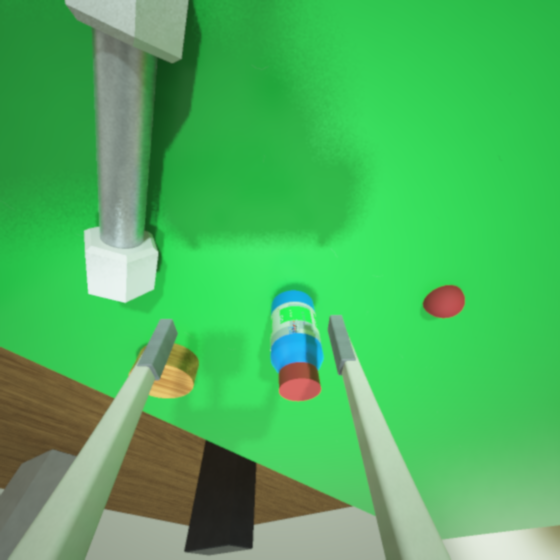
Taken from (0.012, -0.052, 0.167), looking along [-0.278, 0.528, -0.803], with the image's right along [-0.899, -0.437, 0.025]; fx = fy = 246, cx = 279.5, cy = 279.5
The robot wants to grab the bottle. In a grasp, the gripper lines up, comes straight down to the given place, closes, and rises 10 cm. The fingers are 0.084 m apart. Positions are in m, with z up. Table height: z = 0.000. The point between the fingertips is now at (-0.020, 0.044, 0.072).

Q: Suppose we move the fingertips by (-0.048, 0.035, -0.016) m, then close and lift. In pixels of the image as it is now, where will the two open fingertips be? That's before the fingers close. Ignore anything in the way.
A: (239, 359) and (353, 356)

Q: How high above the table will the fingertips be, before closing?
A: 0.056 m

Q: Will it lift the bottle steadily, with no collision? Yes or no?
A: Yes

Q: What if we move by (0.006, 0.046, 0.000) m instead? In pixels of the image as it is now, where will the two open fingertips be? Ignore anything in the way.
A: (150, 369) and (281, 365)

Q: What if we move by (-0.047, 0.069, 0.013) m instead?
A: (215, 420) and (334, 417)

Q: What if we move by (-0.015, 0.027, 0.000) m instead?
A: (191, 360) and (325, 357)

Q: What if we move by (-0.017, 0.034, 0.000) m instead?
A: (192, 367) and (322, 363)

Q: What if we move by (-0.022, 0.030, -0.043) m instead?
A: (214, 317) and (321, 315)

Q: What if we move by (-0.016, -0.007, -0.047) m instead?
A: (222, 276) and (341, 273)

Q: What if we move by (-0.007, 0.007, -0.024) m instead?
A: (196, 308) and (324, 305)
